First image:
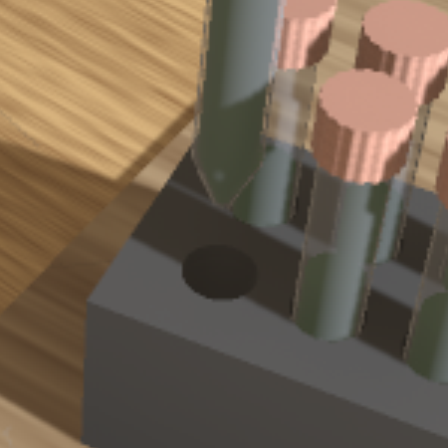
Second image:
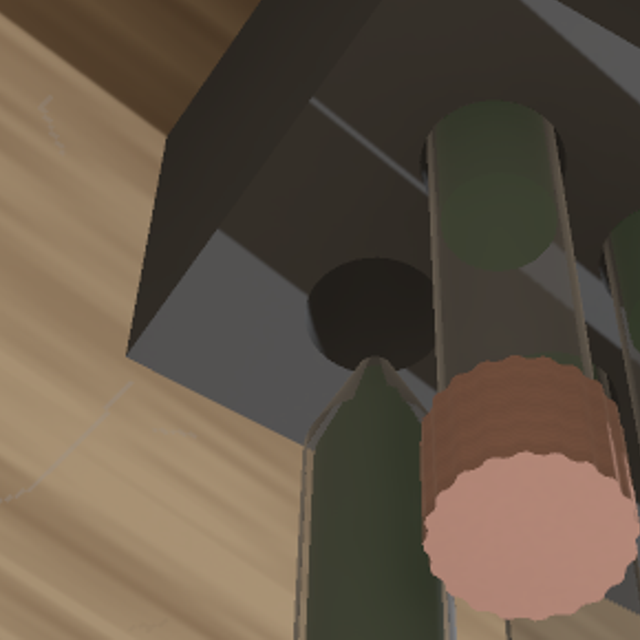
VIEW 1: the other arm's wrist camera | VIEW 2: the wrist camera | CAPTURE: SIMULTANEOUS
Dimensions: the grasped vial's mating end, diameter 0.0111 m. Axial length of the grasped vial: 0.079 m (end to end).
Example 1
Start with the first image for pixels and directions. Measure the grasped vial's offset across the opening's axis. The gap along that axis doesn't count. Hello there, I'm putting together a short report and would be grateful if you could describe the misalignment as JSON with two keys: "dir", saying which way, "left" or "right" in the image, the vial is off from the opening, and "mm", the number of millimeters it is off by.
{"dir": "left", "mm": 0.9}

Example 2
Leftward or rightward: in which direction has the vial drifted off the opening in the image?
Leftward

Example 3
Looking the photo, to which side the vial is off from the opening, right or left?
Left

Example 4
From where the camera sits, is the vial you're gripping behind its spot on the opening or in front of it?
Behind

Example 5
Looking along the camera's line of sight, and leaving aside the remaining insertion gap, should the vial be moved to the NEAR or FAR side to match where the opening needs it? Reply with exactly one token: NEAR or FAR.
NEAR

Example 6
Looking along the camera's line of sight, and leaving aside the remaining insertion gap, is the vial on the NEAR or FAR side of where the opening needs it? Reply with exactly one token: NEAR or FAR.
FAR
